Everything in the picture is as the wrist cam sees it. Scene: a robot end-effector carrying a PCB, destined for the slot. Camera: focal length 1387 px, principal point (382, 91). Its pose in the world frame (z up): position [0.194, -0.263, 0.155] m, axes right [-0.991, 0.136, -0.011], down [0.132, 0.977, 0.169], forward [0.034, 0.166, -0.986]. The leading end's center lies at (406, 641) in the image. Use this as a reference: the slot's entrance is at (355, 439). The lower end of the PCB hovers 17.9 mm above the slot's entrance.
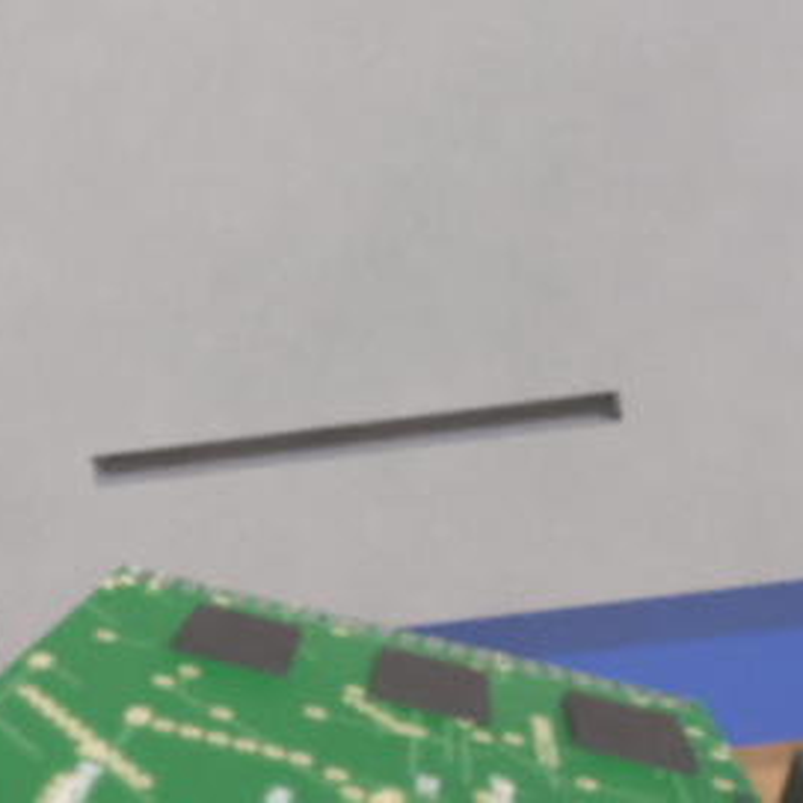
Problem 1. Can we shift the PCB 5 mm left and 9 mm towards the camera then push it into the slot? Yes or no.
No. Swing the PCB's rear end 3 degrees right and 18 degrees away from the camera, pivoting on its leading end. Roll it 19 degrees counterclockwise, as seen from its rear end. Then make that move, and guide it straight in.

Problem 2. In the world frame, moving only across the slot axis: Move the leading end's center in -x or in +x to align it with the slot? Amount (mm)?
3 mm +x

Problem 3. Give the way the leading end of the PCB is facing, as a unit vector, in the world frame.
[0.00, 0.30, -0.95]

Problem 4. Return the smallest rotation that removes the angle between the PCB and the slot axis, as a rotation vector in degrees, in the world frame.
[-18, 0, 0]

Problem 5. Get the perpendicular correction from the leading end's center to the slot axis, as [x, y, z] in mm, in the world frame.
[3.3, -10.1, 0.0]
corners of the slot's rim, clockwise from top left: (90, 456), (619, 390), (622, 422), (95, 488)
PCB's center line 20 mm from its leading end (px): (397, 717)
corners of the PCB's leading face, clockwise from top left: (130, 565), (695, 699), (691, 719), (126, 584)
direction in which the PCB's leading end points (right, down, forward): [0.05, 0.14, 0.99]
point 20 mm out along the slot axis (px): (347, 544)
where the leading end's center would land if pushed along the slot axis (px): (405, 535)
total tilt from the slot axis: 18 degrees
